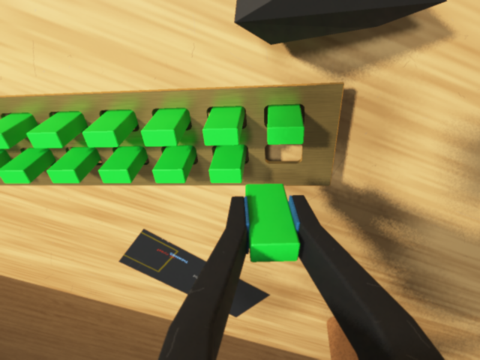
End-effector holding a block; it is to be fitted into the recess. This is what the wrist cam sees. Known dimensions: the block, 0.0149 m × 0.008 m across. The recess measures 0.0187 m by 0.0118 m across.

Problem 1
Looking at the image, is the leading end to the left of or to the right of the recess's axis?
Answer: Left

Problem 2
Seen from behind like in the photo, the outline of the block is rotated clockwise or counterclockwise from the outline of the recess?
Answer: clockwise

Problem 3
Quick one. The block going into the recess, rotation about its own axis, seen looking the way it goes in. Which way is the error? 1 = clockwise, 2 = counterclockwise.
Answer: 1

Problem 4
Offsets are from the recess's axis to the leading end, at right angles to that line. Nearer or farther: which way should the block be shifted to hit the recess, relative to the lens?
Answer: Farther

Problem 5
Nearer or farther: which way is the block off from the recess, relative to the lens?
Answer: Nearer

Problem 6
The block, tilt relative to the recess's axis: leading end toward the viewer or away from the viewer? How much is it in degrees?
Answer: Away, 2°

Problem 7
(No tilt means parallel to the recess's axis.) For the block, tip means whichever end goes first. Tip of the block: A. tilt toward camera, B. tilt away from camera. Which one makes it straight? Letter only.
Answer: A

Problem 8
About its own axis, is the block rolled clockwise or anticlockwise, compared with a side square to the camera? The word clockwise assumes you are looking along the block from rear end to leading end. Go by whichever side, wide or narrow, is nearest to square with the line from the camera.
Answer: Clockwise

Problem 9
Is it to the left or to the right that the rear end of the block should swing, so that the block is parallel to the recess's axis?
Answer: Left

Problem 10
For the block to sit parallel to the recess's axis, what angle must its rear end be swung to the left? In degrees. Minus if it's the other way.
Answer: 7
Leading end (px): (264, 191)
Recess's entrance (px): (283, 153)
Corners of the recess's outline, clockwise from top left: (264, 143), (302, 143), (301, 163), (265, 163)
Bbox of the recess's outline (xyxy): [264, 143, 302, 163]
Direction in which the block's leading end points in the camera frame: [-0.03, -0.55, 0.83]
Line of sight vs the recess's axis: 31°
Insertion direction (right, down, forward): [0.09, -0.58, 0.81]
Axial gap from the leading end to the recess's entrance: 37.5 mm
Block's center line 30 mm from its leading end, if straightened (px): (261, 250)
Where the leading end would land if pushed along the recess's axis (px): (266, 145)
